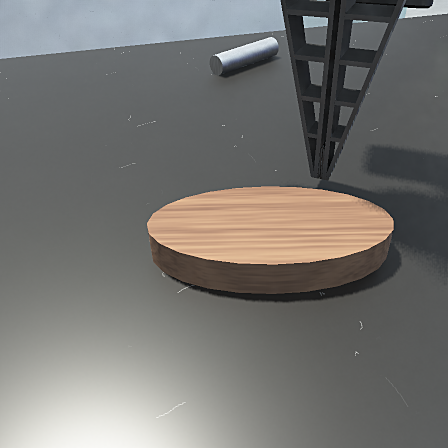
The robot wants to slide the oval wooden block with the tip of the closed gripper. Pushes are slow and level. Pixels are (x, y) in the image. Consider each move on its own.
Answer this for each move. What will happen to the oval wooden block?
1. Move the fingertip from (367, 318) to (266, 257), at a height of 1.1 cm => It slides, and turns clockwise by about 15° (seen from above).
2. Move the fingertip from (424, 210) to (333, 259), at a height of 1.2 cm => It slides, and turns clockwise by about 25° (seen from above).
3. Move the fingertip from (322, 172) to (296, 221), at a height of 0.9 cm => It slides, and turns clockwise by about 15° (seen from above).
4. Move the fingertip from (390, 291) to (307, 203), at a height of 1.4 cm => It slides, and turns counterclockwise by about 40° (seen from above).
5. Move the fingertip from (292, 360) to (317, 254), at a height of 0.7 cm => It slides, and turns counterclockwise by about 25° (seen from above).
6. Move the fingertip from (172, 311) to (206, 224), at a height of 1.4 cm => It slides, and turns clockwise by about 25° (seen from above).
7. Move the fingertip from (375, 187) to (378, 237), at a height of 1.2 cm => It slides, and turns clockwise by about 20° (seen from above).
